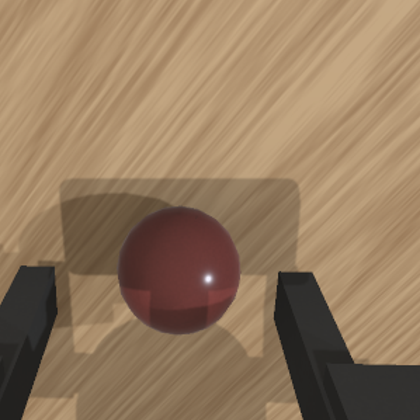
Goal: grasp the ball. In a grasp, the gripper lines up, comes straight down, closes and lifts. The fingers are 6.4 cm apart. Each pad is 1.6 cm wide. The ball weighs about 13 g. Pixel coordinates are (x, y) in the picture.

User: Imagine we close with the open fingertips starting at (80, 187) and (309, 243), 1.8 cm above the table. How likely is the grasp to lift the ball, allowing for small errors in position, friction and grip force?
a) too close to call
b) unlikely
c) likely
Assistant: a
